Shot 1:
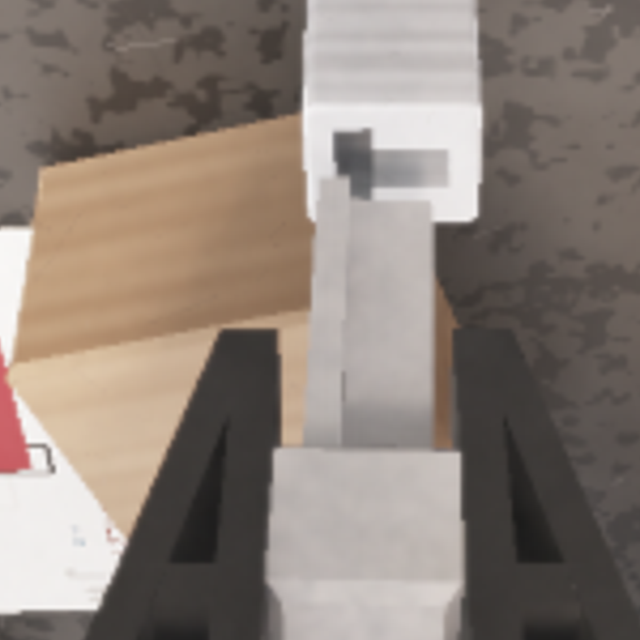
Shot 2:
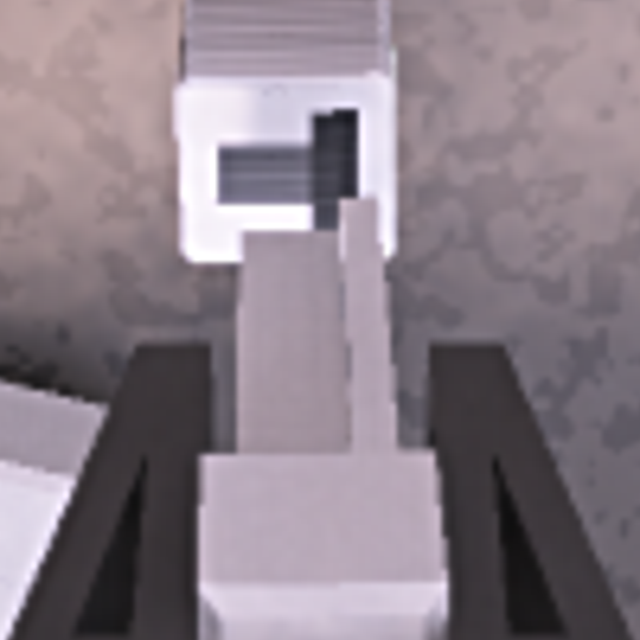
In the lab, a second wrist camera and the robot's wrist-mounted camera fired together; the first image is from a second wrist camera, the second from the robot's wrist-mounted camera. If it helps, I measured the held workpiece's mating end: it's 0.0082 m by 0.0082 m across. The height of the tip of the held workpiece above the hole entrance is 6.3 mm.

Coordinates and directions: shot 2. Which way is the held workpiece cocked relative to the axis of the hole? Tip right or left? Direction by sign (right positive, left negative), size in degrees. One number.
-1

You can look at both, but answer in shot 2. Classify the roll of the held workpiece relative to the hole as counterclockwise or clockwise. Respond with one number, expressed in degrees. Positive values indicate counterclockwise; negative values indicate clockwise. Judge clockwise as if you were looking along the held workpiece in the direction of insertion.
-1

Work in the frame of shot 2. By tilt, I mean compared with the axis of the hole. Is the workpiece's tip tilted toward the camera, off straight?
Yes.

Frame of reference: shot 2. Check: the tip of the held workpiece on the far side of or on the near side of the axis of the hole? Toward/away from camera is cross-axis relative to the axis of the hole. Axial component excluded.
far side

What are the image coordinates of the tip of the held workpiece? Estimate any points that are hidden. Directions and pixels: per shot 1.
(375, 216)

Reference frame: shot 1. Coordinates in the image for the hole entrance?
(392, 169)

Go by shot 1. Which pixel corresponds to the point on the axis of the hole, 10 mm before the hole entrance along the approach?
(393, 272)

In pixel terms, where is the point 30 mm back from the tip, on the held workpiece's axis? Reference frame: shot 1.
(365, 575)

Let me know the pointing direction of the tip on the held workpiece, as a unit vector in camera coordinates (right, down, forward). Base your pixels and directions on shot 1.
[0.02, -0.69, 0.72]

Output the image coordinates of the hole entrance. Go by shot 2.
(286, 174)

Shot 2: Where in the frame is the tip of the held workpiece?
(308, 254)

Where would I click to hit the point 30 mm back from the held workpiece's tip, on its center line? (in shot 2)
(320, 615)

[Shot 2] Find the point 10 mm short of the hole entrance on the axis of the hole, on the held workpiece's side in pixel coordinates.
(285, 265)

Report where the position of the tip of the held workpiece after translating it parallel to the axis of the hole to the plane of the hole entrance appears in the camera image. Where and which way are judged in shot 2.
(308, 198)

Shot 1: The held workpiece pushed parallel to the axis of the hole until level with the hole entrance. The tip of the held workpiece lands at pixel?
(375, 153)
